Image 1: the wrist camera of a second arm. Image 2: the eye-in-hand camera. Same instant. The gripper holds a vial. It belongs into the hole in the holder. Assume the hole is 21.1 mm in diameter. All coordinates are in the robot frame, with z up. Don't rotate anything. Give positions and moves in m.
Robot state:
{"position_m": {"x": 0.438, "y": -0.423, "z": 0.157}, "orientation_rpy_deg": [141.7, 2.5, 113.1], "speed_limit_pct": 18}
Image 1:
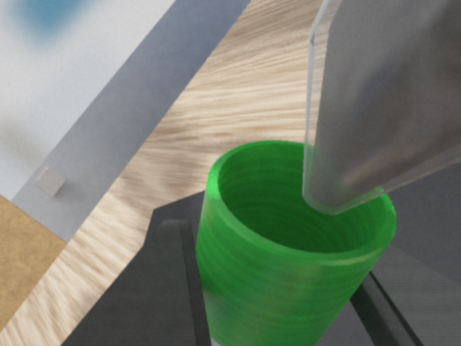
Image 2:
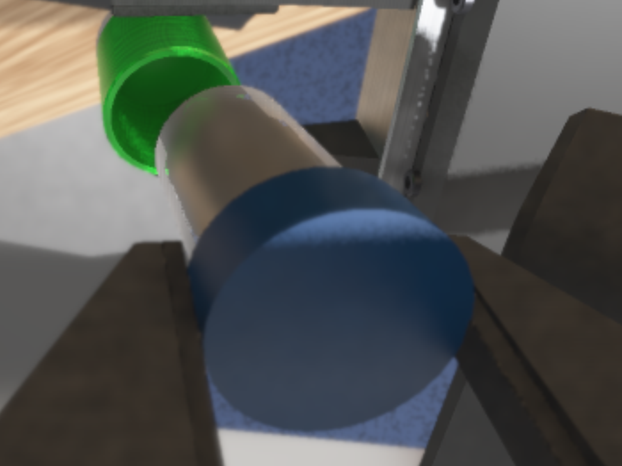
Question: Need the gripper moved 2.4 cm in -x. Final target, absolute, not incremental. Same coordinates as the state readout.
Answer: {"x": 0.414, "y": -0.423, "z": 0.157}
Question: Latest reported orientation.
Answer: [141.7, 2.5, 113.1]
